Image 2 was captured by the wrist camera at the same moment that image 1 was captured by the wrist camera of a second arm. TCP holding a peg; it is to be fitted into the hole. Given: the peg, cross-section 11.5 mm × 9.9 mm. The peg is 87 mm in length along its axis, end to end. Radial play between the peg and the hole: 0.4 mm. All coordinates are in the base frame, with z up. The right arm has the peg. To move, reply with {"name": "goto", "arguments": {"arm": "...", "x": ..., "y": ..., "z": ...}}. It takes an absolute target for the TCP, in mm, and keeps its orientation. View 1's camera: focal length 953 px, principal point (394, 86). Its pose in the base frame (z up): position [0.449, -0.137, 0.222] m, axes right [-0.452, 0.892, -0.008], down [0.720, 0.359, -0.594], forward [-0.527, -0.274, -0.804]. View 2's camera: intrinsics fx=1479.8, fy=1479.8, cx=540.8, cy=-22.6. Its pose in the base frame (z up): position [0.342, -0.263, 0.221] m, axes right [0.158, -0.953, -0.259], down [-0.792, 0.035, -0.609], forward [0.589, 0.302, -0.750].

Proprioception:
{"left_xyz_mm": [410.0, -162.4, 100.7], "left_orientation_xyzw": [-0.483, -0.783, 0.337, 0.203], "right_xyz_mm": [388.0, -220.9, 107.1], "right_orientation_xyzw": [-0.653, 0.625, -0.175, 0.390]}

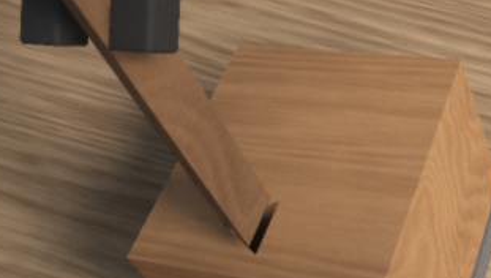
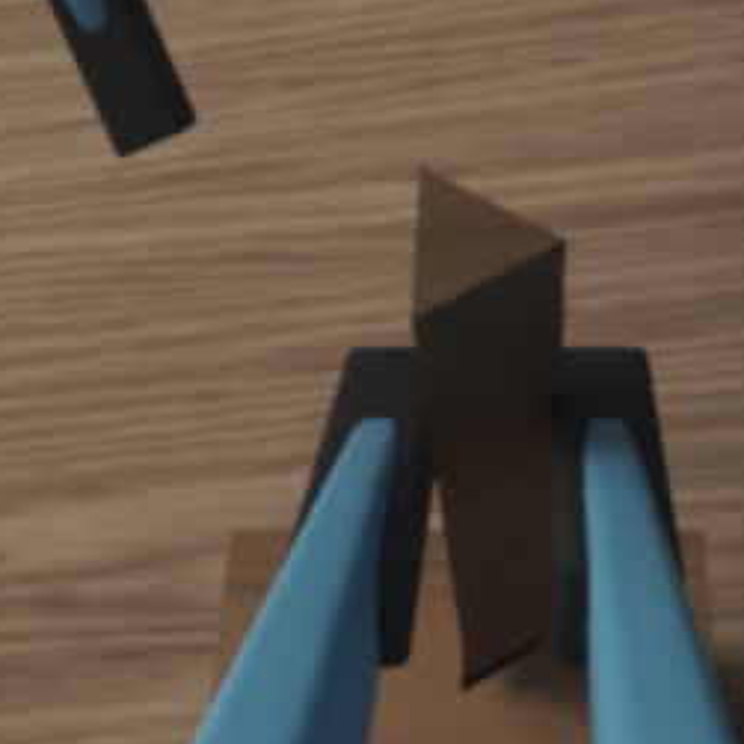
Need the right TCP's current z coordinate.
107.1 mm
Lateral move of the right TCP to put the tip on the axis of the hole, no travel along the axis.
{"name": "goto", "arguments": {"arm": "right", "x": 387.7, "y": -220.6, "z": 107.2}}
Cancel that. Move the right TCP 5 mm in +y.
{"name": "goto", "arguments": {"arm": "right", "x": 388.0, "y": -215.9, "z": 107.1}}
